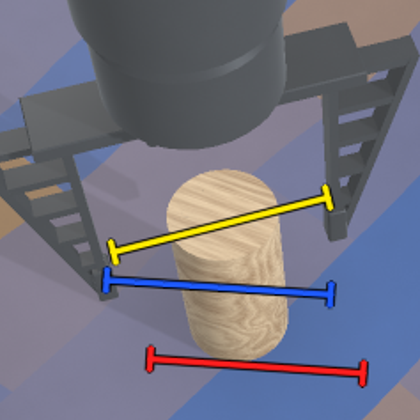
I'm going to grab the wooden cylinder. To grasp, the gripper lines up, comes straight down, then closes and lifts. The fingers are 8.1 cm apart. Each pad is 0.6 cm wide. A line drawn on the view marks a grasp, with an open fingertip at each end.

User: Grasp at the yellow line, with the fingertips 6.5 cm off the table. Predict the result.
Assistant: It's held firmly, and lifts cleanly.
